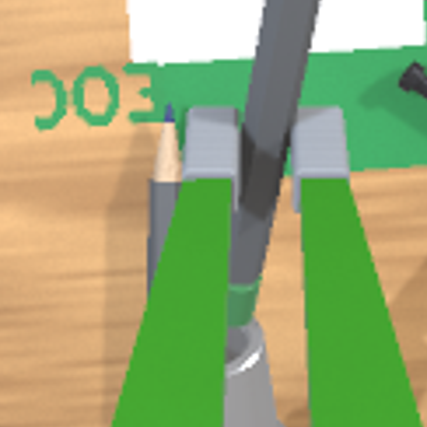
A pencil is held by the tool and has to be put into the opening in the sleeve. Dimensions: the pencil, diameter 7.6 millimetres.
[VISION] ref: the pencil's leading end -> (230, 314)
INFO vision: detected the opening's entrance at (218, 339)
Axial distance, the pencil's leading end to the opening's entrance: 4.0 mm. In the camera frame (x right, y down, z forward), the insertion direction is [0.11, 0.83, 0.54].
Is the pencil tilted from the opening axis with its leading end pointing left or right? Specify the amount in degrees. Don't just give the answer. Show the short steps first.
Leading end at (230, 314)
50 mm back along its center line: (280, 62)
If it were straight, that would be at (184, 62)
The difference has a component of 93.9 px right
At about 7.17 px/mm, that's 93.9 / 7.17 = 13.1 mm
Its rear end leans asin(13.1 / 50) = 15° that way, so its leading end points left
Answer: Left, 15°

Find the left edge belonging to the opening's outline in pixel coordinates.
(191, 345)

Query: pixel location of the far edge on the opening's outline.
(214, 320)

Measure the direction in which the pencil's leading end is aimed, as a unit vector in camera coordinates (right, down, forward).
[-0.16, 0.83, 0.53]

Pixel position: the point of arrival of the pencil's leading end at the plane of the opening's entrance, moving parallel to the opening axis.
(233, 331)
